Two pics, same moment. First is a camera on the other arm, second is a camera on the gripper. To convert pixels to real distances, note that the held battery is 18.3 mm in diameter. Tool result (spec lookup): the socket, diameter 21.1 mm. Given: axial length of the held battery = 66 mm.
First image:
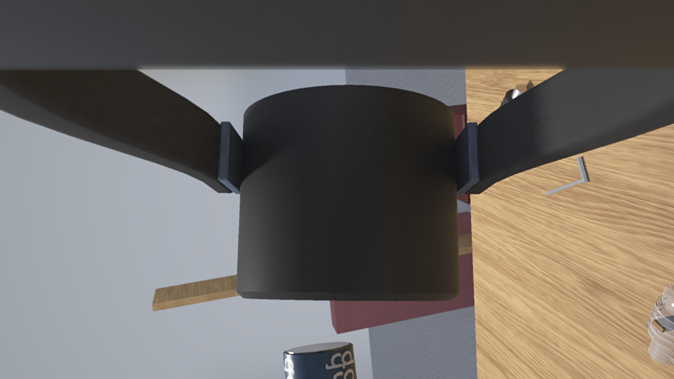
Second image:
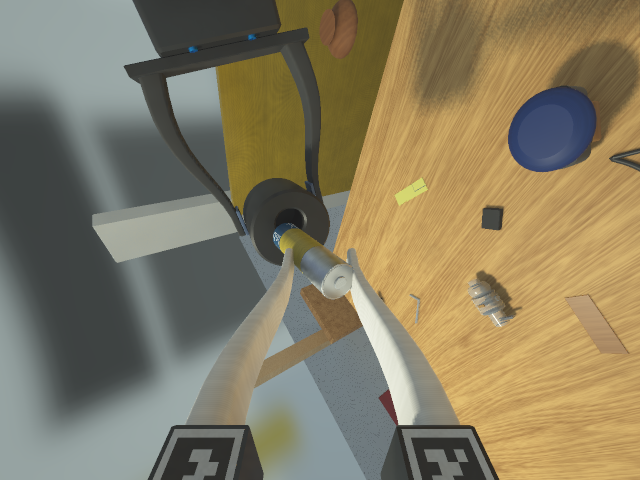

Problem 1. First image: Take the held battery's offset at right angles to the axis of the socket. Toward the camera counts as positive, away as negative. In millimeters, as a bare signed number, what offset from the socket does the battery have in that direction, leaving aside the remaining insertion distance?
-2

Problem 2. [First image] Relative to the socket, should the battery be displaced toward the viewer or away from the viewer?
Toward the viewer

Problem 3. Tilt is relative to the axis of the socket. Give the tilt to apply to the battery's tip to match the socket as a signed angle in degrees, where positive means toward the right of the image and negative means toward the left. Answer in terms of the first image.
+7°

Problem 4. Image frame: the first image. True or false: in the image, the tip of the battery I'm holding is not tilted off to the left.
False
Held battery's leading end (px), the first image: (317, 347)
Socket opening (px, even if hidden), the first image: (348, 299)
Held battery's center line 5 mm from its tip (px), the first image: (319, 366)
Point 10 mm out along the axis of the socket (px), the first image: (348, 338)
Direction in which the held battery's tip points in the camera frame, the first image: [-0.12, -0.98, 0.17]
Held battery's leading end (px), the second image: (285, 235)
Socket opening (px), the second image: (290, 223)
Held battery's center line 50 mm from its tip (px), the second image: (322, 267)
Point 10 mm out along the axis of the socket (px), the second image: (294, 227)
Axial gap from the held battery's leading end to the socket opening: 12 mm
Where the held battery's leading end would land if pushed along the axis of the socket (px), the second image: (281, 229)
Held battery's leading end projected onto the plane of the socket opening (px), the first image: (318, 298)

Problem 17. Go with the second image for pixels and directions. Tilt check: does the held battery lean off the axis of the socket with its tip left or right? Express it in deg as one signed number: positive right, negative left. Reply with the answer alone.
-7

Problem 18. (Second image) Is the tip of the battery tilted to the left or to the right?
The tip is tilted to the left.

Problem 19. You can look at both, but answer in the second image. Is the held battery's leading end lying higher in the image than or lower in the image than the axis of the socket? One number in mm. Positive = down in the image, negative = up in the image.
4

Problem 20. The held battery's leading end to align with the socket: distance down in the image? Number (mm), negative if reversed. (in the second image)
-4
